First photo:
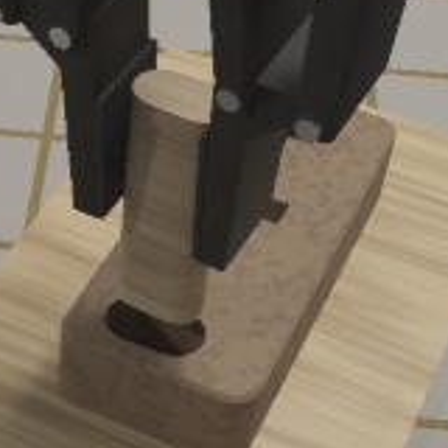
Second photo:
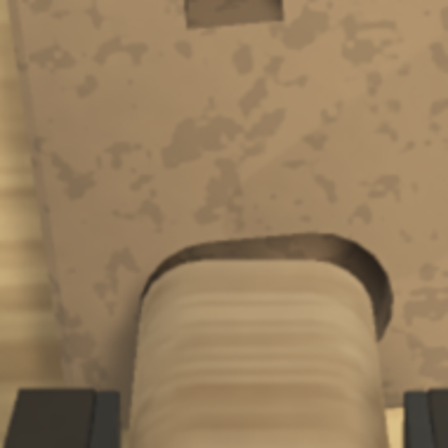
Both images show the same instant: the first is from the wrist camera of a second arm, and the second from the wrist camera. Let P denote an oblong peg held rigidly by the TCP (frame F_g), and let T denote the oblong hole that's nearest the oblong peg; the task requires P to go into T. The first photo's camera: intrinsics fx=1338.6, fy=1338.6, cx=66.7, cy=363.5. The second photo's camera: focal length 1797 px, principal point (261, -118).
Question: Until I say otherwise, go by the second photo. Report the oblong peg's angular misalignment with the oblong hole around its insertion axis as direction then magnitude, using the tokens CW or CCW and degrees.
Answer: CW 5.6
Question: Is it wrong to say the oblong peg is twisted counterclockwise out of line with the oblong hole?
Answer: Yes
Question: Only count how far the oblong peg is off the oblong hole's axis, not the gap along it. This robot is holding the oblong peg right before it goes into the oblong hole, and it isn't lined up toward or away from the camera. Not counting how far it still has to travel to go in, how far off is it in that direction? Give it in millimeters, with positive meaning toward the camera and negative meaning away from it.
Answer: +2.7 mm
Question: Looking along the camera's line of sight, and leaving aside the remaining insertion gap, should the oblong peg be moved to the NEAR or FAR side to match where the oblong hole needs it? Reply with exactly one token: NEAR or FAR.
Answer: FAR
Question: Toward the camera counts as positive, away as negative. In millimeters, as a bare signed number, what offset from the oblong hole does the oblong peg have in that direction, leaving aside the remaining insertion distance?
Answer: 2.7
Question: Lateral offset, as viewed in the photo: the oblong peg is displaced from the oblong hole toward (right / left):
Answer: Left
